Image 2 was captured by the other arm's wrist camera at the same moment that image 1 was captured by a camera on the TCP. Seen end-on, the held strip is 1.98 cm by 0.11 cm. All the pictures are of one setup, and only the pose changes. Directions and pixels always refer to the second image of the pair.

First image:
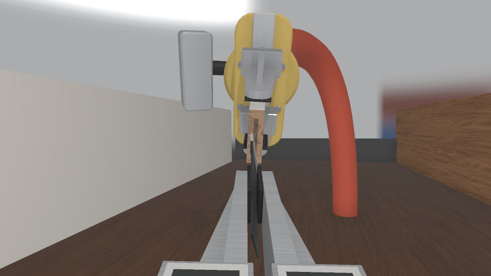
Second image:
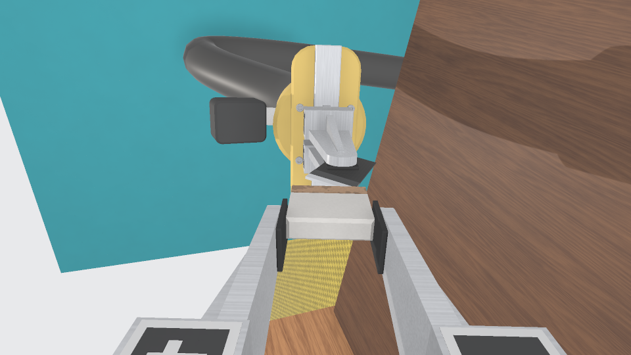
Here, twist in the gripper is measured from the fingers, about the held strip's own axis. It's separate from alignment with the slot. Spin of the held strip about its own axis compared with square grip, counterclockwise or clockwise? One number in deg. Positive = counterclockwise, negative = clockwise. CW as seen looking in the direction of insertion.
+9

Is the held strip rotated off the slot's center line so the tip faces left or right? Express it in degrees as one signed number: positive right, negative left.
-20

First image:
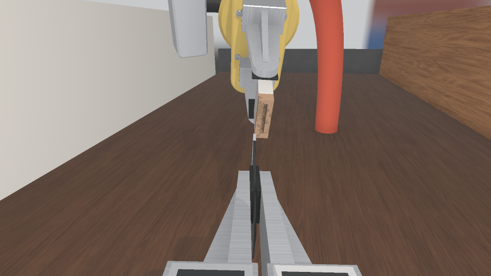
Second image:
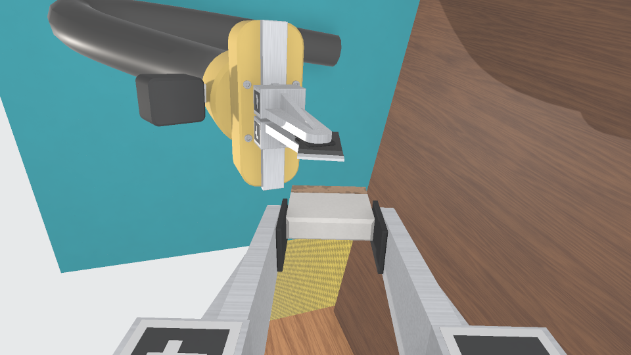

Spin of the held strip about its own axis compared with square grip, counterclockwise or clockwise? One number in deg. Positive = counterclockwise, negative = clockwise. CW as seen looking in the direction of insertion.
0

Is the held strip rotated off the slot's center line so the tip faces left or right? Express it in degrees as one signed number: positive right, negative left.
+1

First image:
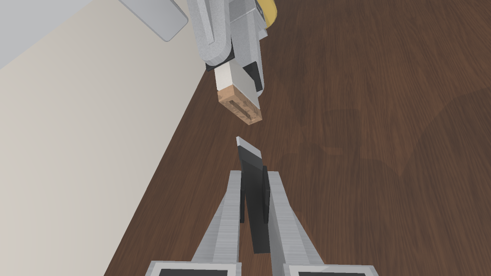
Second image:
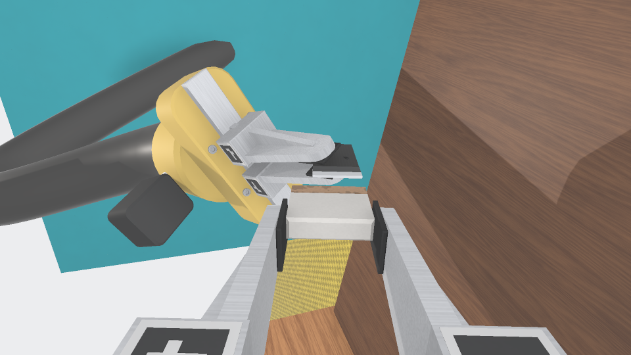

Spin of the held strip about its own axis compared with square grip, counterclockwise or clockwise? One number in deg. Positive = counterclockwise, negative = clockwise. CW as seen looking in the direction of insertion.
+30

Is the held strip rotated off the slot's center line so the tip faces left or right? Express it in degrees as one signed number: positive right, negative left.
+1

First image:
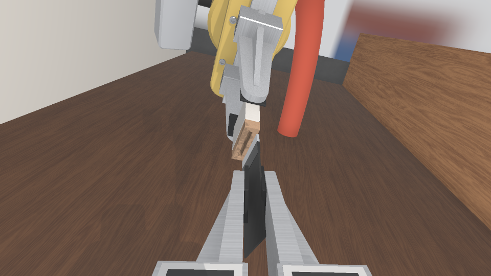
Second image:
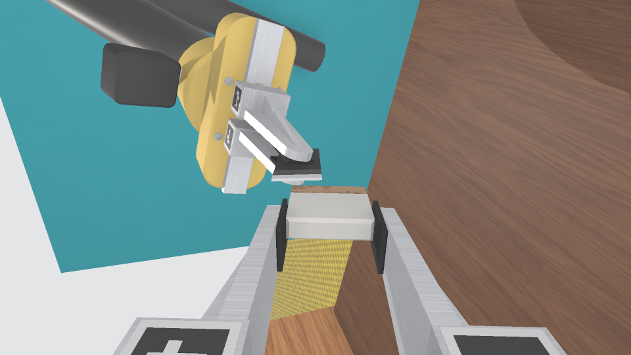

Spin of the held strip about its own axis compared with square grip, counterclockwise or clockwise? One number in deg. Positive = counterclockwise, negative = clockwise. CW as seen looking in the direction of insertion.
-17

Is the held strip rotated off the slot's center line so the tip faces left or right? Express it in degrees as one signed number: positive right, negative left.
+2

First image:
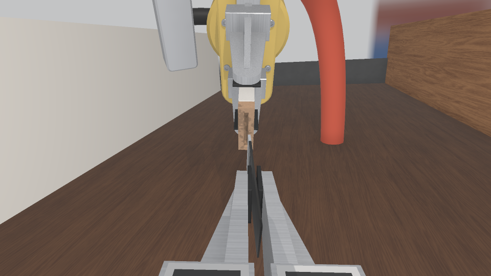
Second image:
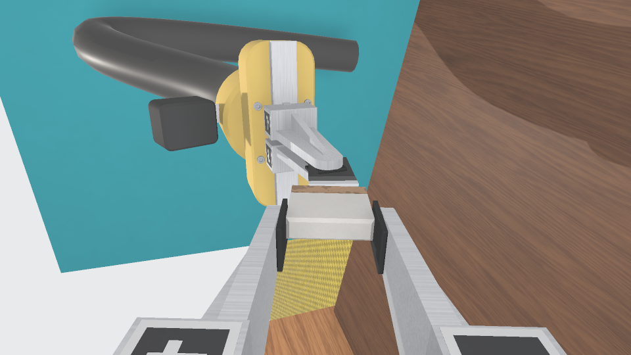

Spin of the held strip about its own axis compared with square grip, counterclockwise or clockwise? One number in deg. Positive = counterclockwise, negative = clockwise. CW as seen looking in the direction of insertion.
0

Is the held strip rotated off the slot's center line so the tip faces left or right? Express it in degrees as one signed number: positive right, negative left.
+3

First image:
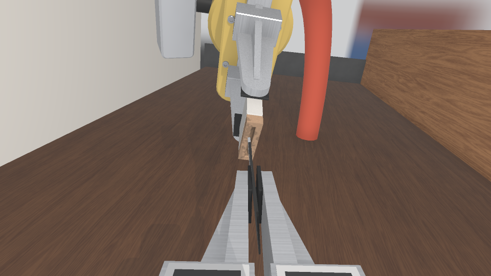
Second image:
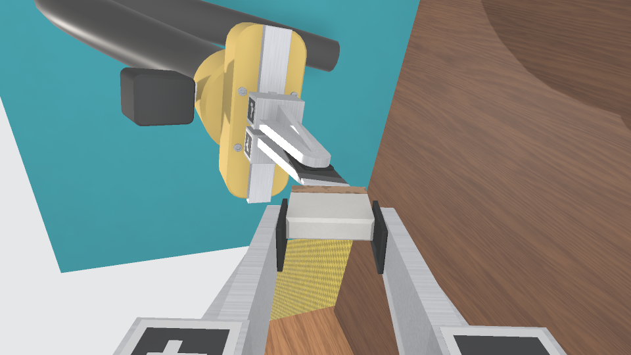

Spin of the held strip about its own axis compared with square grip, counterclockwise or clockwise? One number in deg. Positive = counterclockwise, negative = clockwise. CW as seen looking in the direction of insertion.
+5

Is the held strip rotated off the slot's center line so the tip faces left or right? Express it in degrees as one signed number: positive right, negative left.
+16
